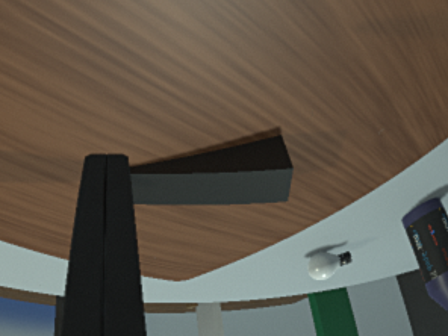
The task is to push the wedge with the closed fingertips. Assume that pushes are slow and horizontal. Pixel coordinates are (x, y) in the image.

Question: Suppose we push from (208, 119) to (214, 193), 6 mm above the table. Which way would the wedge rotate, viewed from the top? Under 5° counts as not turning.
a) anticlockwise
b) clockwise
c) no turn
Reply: a
